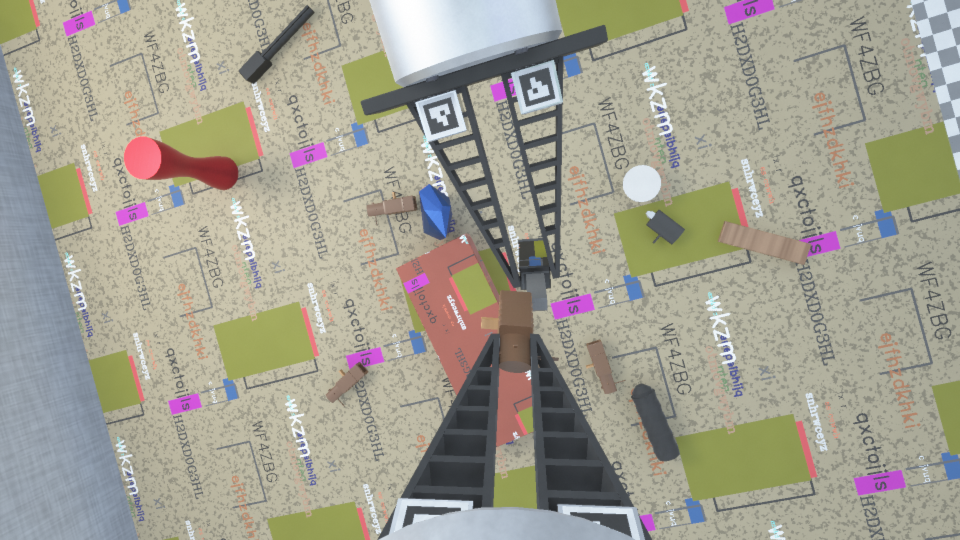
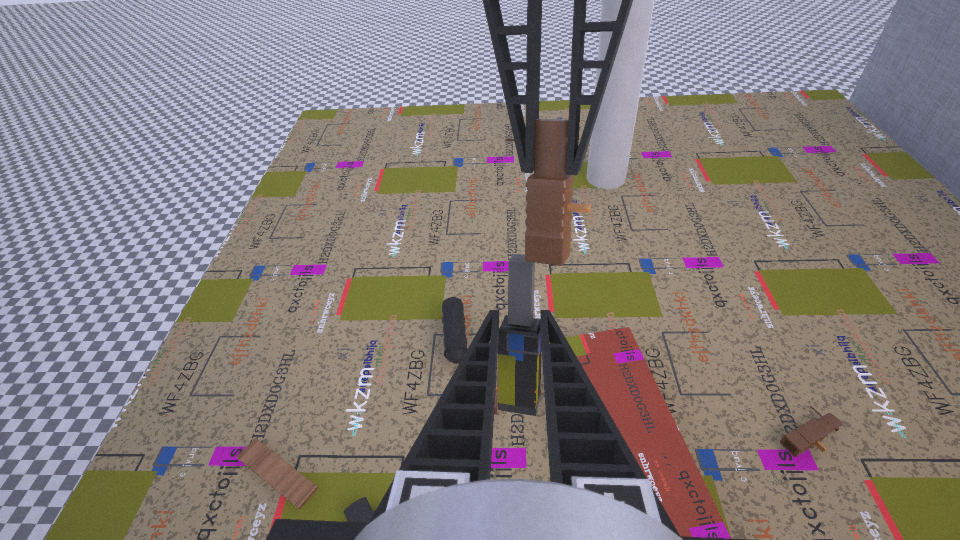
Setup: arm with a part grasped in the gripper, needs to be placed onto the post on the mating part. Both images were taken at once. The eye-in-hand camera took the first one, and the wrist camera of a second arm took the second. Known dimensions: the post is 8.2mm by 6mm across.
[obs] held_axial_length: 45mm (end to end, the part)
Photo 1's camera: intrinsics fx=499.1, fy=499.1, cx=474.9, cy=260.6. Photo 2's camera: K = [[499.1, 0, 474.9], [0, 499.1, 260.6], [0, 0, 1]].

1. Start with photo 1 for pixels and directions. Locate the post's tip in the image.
[537, 306]

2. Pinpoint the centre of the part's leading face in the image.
[514, 302]

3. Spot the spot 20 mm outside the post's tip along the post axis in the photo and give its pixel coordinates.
[539, 331]

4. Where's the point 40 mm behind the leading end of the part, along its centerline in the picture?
[514, 358]

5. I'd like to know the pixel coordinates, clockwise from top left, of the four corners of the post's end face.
[530, 302], [544, 301], [545, 309], [530, 310]

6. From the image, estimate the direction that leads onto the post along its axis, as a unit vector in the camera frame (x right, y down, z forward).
[0.07, -0.40, 0.91]

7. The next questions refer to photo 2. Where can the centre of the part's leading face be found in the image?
[547, 258]

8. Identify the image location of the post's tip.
[521, 256]

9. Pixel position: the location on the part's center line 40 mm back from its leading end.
[551, 135]

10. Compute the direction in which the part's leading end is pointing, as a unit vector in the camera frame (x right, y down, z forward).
[0.02, 0.93, 0.37]

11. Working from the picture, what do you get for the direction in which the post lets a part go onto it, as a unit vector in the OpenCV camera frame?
[0.02, 0.93, 0.37]

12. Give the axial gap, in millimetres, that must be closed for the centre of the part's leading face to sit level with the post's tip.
1.3 mm

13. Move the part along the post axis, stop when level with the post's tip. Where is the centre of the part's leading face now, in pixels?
[547, 261]

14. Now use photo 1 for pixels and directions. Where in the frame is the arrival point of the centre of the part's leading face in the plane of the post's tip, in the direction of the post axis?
[514, 300]

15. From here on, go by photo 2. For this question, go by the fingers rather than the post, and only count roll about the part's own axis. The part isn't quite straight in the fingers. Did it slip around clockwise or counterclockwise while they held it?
It slipped around clockwise, 4 degrees.

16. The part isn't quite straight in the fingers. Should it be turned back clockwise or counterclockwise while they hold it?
It should be turned back counterclockwise, 4 degrees.

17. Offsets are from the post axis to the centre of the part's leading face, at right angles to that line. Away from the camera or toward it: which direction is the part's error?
Toward the camera.

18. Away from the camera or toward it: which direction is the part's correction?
Away from the camera.

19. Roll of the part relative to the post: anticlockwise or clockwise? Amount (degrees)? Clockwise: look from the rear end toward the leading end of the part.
Clockwise, 8 deg

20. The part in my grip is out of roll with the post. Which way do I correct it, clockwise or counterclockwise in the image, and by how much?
Counterclockwise, by 8°.

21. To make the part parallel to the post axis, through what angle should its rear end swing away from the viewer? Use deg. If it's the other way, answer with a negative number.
0
